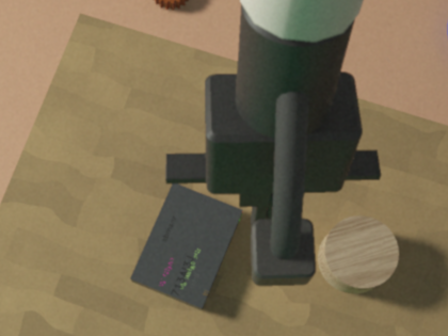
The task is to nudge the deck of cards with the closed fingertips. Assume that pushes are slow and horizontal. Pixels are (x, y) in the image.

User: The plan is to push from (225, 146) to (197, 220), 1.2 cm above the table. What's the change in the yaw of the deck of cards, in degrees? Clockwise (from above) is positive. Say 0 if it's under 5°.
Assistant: 0
